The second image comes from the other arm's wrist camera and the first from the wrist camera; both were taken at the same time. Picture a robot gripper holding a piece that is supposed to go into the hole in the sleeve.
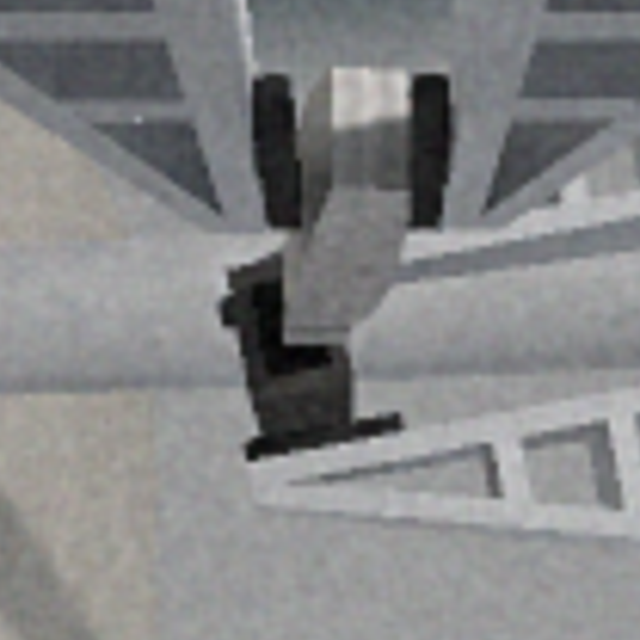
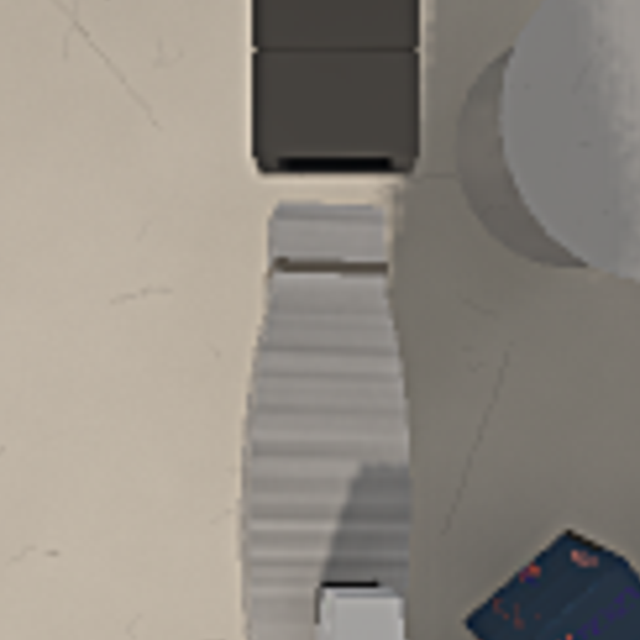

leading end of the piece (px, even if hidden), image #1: (313, 300)
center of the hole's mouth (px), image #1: (289, 325)
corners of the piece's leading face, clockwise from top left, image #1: (283, 256), (341, 258), (342, 344), (284, 342)
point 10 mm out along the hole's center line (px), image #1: (284, 294)
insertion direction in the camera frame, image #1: [-0.03, 0.08, 1.00]
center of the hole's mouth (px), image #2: (335, 165)
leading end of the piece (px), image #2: (325, 212)
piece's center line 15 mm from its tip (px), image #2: (323, 408)
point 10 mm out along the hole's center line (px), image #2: (335, 292)
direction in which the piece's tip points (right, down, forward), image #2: [0.01, -0.98, 0.21]
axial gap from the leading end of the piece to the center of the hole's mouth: 4.1 mm
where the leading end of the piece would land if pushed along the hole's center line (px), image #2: (325, 159)
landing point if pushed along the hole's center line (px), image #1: (314, 312)
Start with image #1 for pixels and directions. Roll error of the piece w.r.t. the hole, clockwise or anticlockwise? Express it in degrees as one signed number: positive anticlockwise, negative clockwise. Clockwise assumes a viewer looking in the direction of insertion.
-10
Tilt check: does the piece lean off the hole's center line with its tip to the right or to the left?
left
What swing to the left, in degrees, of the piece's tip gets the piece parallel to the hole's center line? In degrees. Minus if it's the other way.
-8
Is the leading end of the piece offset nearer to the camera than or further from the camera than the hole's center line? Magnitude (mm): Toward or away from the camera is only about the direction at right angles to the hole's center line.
0.9 mm further
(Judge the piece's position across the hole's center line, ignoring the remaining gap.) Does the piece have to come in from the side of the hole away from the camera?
Yes
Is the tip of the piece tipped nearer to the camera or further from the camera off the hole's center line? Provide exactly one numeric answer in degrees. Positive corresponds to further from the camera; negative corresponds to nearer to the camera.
-1
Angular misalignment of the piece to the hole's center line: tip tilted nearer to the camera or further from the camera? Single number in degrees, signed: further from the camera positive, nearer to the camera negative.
-1
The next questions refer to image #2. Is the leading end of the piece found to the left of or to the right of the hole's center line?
left
